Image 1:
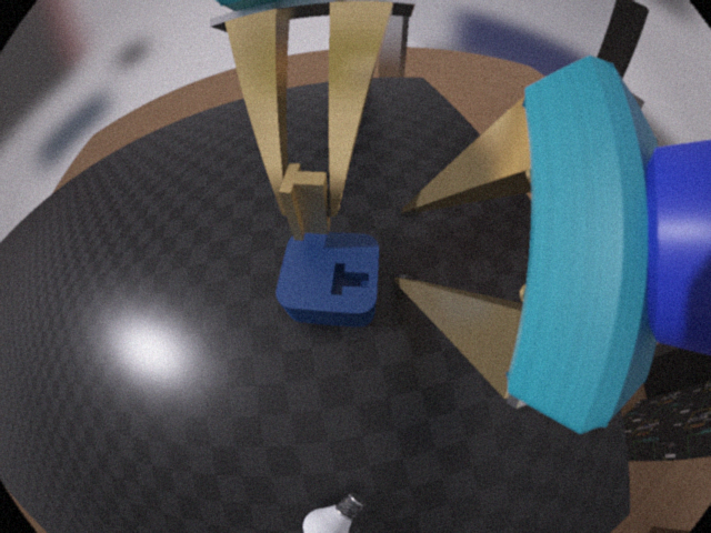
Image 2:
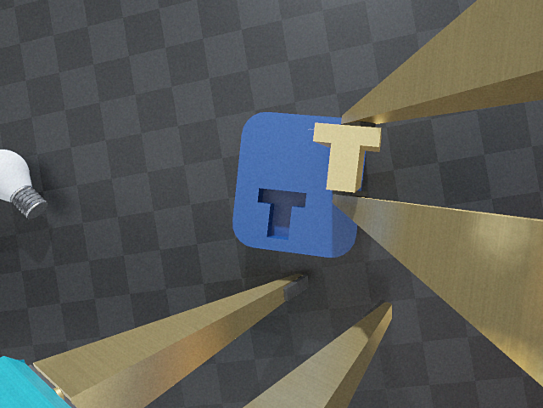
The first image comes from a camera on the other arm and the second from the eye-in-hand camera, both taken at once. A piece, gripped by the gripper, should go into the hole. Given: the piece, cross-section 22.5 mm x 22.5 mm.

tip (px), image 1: (313, 227)
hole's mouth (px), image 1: (350, 279)
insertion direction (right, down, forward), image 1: [0.00, 0.49, 0.87]
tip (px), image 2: (352, 160)
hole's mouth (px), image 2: (280, 214)
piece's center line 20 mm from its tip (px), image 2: (349, 159)
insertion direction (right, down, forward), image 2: [0.18, -0.01, 0.98]
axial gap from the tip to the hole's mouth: 11.9 mm
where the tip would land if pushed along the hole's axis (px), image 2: (352, 162)
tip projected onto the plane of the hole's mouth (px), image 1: (315, 237)
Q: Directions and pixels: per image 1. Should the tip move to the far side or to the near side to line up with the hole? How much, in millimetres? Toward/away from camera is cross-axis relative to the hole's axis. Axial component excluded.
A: 38.3 mm to the near side
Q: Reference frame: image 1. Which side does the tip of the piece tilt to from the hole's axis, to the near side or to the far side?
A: far side
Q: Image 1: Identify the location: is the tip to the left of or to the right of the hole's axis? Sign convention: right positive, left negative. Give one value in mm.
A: -17.7
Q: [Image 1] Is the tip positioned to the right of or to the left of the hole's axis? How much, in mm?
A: 17.7 mm left
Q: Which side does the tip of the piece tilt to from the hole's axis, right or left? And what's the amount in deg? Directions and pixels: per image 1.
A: 2° left
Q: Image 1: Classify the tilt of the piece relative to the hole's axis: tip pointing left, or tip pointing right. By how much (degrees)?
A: 2° left
